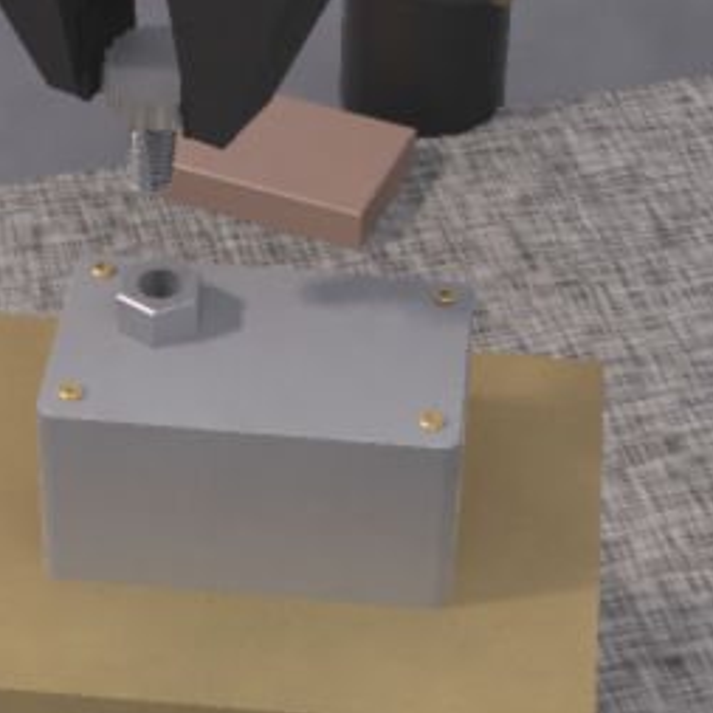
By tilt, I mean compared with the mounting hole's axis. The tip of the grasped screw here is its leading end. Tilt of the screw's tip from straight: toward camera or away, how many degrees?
Away, 9.3°
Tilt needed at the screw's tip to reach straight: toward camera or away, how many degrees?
Toward, 9.3°
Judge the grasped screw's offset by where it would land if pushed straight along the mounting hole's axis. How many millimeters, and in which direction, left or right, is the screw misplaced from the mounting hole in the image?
2 mm, left
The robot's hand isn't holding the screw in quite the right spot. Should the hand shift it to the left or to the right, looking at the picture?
It should shift it to the right.
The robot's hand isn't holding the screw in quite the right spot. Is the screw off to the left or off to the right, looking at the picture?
It's off to the left.
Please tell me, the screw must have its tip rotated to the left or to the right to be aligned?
To the right.
